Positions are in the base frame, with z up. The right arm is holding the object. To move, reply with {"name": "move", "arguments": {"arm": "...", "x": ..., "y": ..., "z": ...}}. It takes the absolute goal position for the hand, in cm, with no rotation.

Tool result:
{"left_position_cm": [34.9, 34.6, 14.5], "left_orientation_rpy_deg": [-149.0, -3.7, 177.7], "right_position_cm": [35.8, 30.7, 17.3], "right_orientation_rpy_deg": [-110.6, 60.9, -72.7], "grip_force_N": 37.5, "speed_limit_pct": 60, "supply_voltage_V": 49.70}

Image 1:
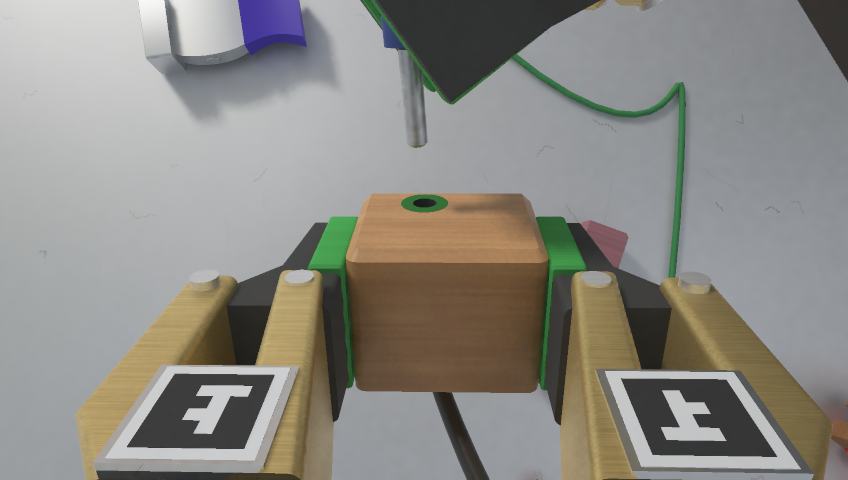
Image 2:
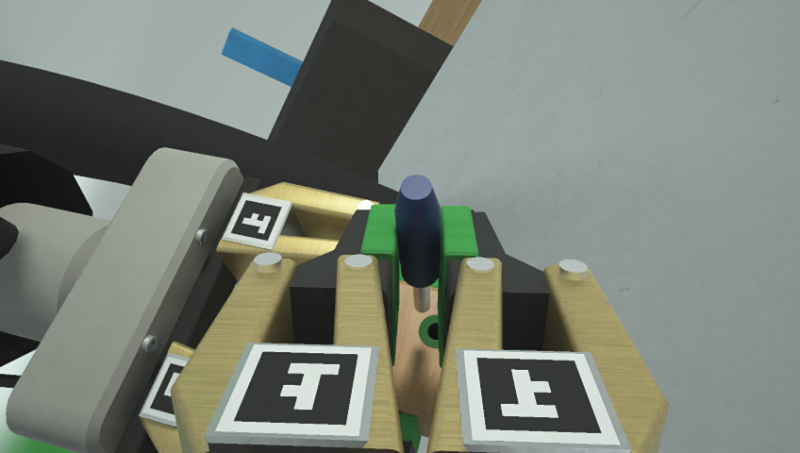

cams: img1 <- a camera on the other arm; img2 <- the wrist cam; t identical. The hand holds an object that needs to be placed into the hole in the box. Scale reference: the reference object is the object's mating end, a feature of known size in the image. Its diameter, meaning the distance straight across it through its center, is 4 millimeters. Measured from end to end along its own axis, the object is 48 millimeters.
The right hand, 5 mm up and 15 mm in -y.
{"name": "move", "arguments": {"arm": "right", "x": 35.8, "y": 29.2, "z": 17.8}}
